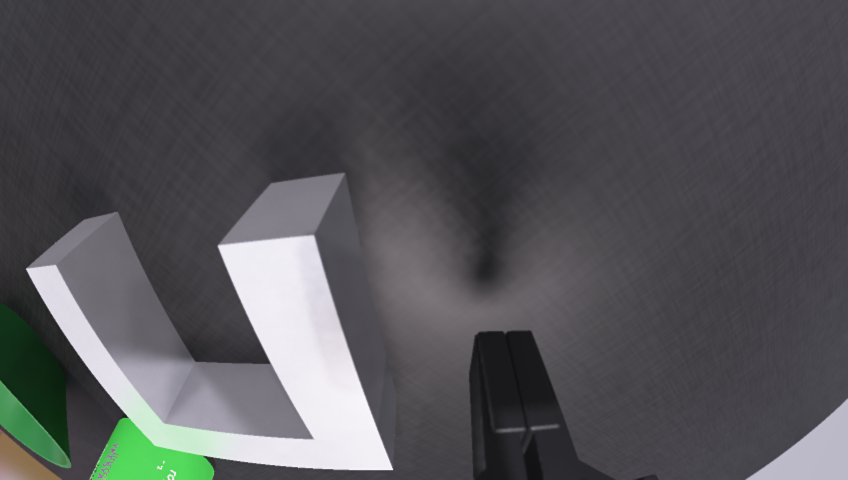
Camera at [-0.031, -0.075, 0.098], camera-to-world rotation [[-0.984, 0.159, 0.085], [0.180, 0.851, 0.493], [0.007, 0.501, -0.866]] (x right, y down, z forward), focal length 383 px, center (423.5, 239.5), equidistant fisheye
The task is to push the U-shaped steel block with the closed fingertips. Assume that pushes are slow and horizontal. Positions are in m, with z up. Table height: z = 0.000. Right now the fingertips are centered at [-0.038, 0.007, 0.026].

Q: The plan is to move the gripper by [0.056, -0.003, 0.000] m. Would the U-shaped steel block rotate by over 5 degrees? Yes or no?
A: No
